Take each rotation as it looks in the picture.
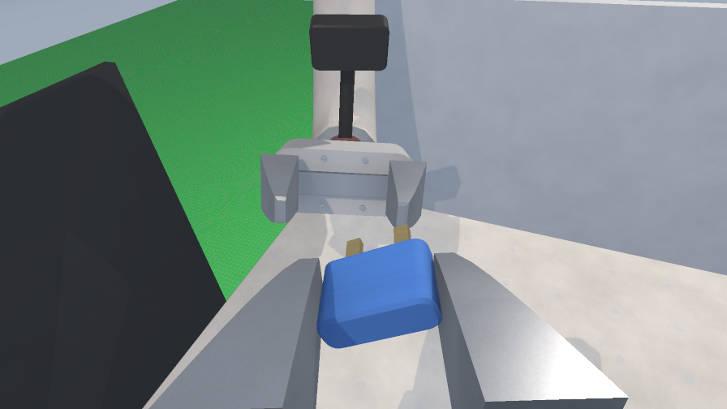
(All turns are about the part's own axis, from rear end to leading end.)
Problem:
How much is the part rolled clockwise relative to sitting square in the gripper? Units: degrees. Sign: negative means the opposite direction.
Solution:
-19

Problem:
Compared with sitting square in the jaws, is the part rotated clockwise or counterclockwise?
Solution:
Counterclockwise
